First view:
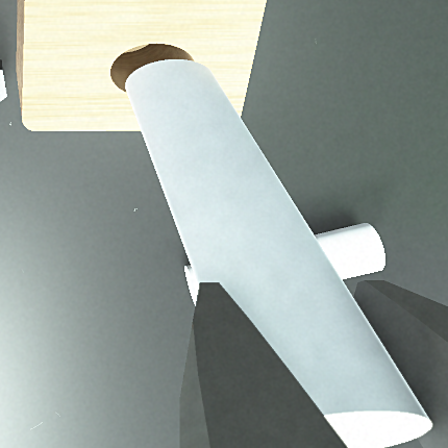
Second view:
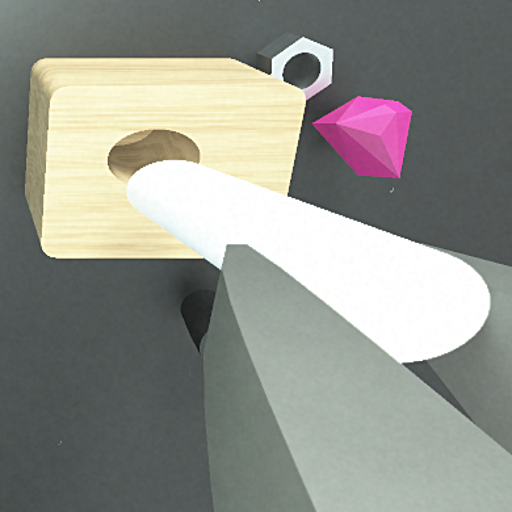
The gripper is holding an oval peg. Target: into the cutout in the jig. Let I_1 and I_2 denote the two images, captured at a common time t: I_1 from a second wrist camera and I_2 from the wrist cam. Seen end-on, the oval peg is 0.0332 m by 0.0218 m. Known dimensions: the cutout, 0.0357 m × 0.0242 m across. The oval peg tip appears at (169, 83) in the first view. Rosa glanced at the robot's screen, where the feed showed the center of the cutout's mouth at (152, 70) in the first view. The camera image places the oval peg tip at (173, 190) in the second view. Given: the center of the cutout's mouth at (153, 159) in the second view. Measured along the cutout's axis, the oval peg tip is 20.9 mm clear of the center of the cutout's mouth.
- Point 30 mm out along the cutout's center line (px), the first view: (178, 104)
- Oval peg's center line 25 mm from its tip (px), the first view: (192, 129)
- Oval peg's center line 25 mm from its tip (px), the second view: (201, 205)
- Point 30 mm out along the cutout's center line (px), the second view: (182, 189)
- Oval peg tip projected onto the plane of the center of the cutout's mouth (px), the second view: (154, 169)
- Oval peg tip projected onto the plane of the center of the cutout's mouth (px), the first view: (152, 61)
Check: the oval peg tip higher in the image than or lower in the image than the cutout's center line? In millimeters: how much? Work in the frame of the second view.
4 mm lower
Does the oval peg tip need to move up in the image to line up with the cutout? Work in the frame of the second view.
Yes
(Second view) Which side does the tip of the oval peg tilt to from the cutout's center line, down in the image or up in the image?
Down
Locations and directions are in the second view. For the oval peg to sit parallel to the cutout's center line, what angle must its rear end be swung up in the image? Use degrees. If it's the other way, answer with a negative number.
-12
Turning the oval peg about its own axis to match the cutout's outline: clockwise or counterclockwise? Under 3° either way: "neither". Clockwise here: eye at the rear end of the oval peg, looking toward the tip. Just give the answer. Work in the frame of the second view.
neither
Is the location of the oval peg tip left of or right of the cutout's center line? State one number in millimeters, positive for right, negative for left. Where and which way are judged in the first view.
-1
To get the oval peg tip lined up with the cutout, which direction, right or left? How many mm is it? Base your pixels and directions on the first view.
1 mm right
